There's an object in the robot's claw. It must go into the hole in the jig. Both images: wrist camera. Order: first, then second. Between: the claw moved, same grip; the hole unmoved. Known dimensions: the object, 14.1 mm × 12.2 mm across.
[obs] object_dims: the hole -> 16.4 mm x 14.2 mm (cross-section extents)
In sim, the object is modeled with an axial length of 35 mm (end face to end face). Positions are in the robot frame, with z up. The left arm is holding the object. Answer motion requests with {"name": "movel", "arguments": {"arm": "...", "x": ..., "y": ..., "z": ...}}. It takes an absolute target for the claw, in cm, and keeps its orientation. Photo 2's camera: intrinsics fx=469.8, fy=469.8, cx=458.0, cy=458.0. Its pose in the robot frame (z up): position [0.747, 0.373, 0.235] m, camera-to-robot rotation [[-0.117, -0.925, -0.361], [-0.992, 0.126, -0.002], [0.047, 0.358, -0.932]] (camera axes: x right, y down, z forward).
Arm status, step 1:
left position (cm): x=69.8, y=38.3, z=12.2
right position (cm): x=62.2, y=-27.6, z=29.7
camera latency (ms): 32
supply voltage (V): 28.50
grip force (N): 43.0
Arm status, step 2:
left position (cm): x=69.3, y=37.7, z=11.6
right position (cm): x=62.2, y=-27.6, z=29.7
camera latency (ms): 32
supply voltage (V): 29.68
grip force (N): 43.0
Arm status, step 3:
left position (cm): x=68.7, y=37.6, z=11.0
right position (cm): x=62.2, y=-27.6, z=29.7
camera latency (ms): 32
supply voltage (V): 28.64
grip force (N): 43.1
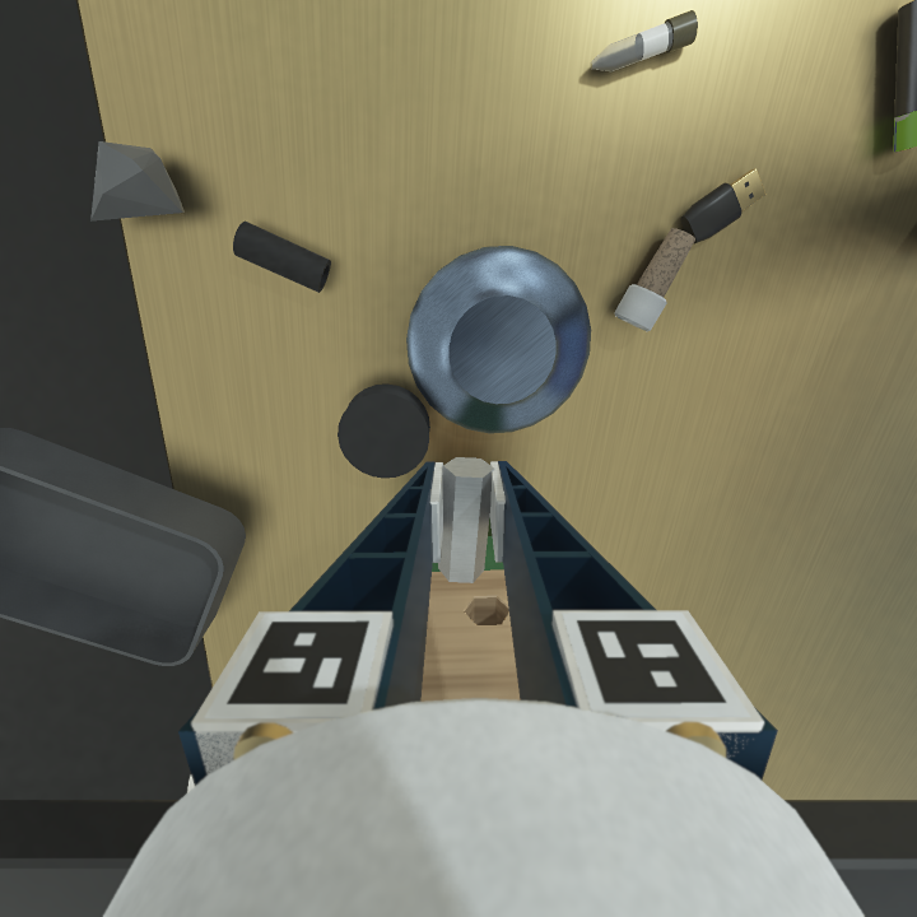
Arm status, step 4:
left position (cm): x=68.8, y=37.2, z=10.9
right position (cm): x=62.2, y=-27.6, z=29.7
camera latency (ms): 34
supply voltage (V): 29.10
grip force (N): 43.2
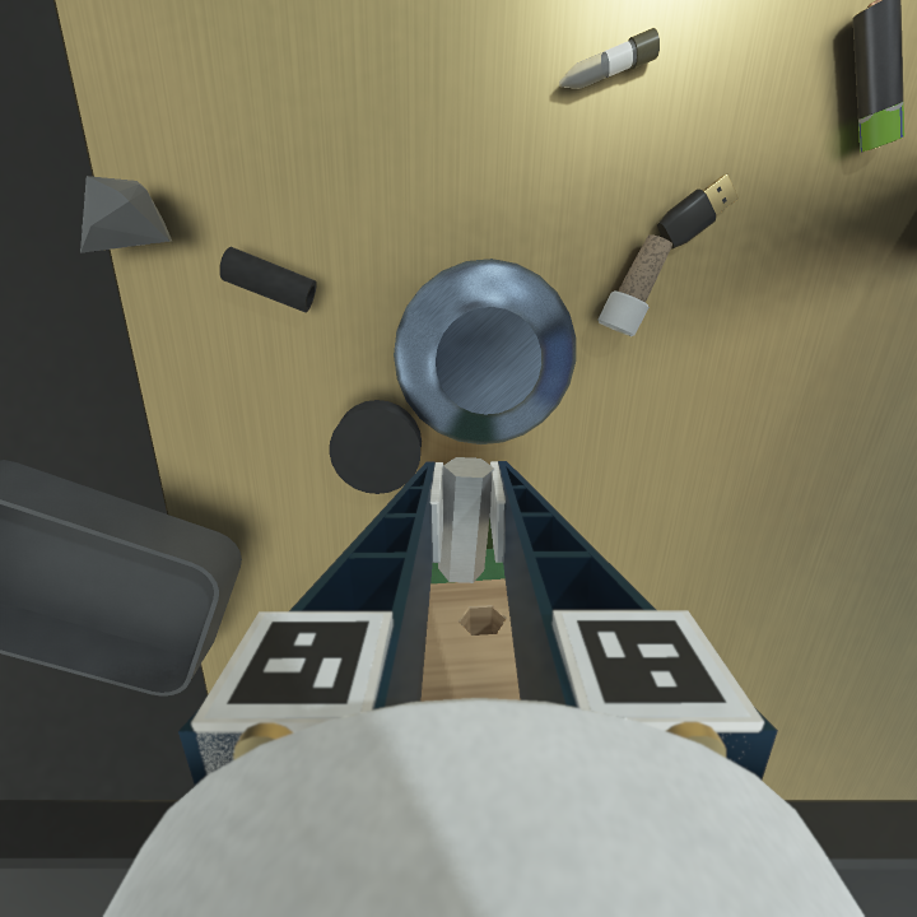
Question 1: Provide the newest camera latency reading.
34 ms

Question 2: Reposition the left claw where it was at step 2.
{"name": "movel", "arguments": {"arm": "left", "x": 69.3, "y": 37.7, "z": 11.6}}
